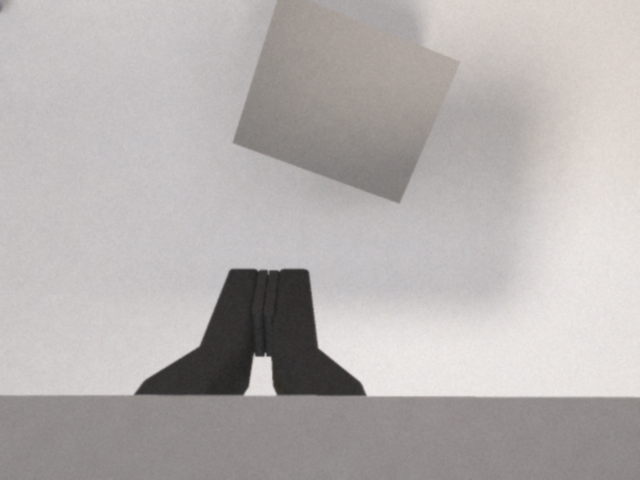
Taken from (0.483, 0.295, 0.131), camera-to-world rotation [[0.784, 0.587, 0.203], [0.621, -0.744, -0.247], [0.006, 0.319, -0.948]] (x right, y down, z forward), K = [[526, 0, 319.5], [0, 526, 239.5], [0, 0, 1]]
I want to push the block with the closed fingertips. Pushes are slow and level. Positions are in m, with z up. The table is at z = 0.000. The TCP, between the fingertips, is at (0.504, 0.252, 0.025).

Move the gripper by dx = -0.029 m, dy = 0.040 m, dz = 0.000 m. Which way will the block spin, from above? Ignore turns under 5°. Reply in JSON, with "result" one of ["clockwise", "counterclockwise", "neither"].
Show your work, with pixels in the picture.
The push goes from (269, 290) to (275, 53).
In the picture, it goes mostly up.
The center of mass is at (340, 97).
The push's line passes left of the center of mass.
Pushing up, left of the center of mass, turns it clockwise.
Answer: {"result": "clockwise"}

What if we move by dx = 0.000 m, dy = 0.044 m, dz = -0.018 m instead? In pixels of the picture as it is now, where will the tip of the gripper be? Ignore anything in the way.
(390, 119)

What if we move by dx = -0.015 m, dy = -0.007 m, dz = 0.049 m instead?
(110, 416)
